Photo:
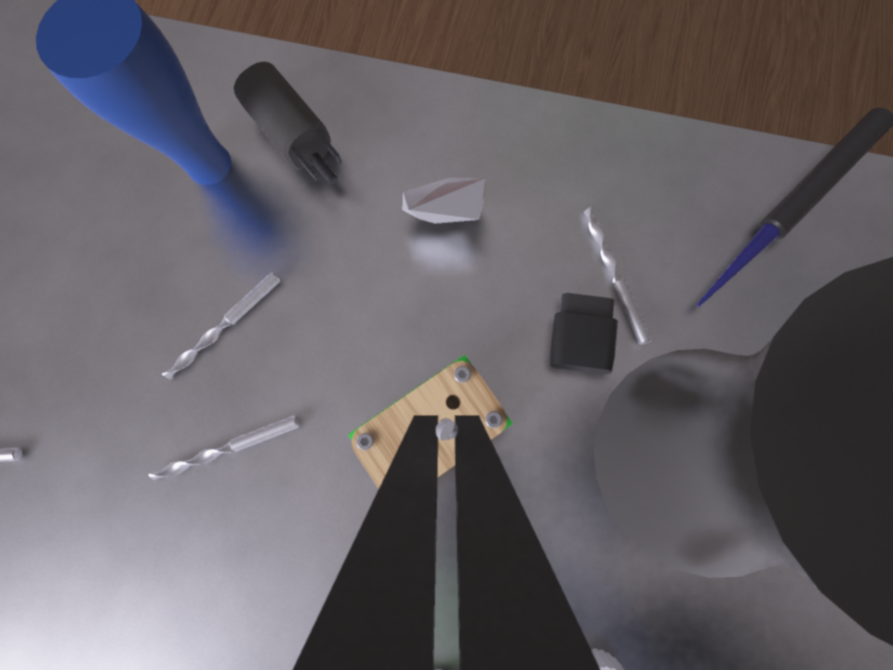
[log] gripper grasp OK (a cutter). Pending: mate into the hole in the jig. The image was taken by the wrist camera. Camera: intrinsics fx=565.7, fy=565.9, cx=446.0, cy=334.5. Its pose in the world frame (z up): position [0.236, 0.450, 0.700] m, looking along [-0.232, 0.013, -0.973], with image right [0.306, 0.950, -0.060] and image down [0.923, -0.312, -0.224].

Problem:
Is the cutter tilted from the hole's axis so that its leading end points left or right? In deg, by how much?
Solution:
0 degrees
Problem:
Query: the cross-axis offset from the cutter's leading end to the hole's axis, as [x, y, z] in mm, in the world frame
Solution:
[-7.2, 5.2, 0.6]
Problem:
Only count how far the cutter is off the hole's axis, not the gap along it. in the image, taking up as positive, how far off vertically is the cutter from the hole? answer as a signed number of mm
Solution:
-8.5 mm
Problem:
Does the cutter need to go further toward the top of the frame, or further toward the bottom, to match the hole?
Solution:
Further toward the top
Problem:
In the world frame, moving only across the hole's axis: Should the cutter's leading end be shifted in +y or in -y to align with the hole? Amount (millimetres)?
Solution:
+y, 5.2 mm
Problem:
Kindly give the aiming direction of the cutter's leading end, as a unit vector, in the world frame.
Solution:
[-0.10, -0.04, -0.99]
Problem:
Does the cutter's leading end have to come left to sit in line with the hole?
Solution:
no
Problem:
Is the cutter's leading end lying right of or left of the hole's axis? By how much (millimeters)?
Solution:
left, 2.7 mm
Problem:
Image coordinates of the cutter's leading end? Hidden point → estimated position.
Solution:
[446, 425]
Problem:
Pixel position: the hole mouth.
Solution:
[453, 402]
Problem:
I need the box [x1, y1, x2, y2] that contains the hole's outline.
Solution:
[445, 394, 460, 409]
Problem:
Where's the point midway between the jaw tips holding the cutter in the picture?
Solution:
[446, 427]
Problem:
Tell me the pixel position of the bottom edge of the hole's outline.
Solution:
[453, 409]
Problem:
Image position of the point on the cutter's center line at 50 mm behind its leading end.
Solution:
[446, 429]
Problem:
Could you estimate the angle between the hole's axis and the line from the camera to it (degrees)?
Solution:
1 degree
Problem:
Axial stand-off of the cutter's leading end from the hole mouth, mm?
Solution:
Can't tell exactly from nearly end-on: probably 9 to 32 mm. A look from the side would settle it.
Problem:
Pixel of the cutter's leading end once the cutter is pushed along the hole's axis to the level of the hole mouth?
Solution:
[446, 424]
